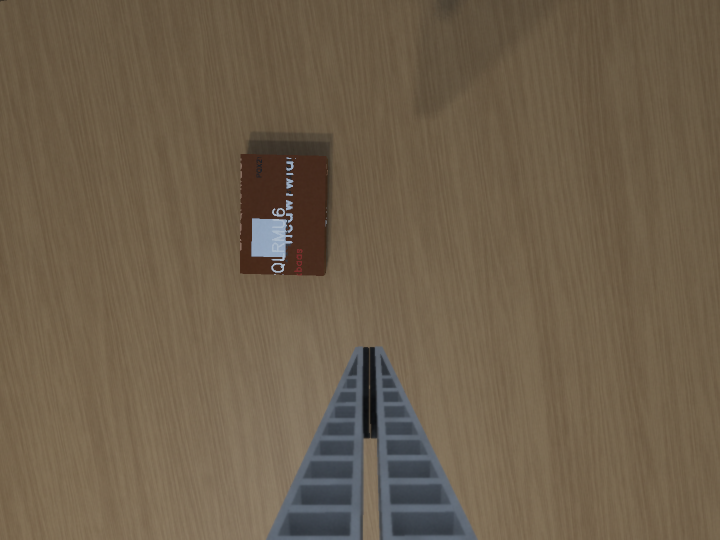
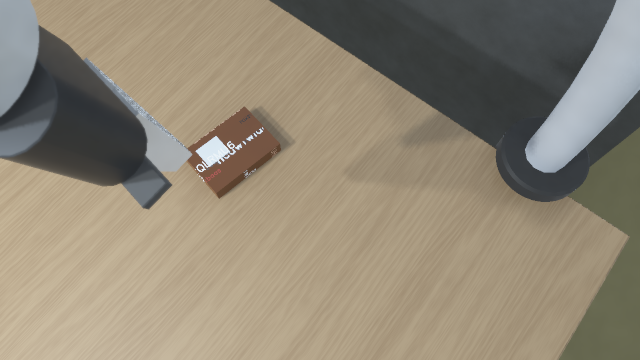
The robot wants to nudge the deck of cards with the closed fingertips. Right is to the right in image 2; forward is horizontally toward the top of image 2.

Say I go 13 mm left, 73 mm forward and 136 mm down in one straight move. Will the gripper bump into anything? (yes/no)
no
